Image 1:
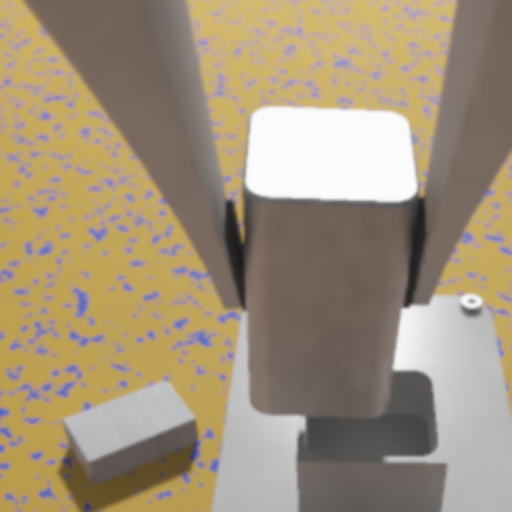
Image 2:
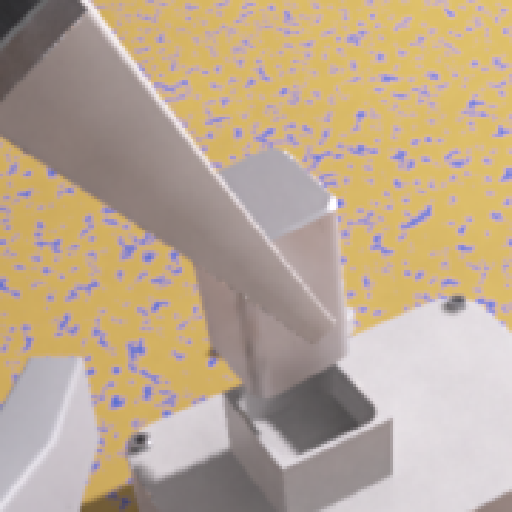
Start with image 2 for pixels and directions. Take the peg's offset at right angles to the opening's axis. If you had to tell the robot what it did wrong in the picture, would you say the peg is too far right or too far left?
I'd say it's too far left.
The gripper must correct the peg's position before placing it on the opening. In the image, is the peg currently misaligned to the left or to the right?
To the left
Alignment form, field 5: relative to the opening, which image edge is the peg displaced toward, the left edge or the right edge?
Left edge
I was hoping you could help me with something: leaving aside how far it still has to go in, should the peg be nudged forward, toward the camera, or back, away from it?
forward
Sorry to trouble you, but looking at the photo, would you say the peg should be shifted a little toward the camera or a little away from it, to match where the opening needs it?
toward
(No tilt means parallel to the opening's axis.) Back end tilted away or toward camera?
toward
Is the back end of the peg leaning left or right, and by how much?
Left, 2°
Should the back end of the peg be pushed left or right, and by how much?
Right, 2°
